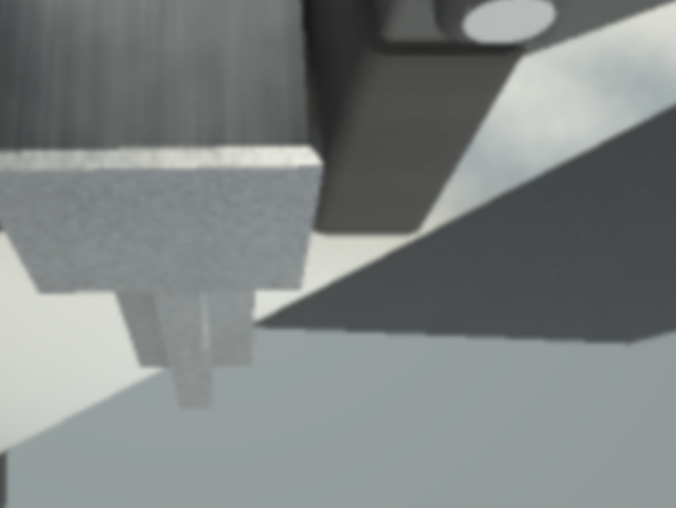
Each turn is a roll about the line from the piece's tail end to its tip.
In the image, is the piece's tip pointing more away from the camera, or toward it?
Away
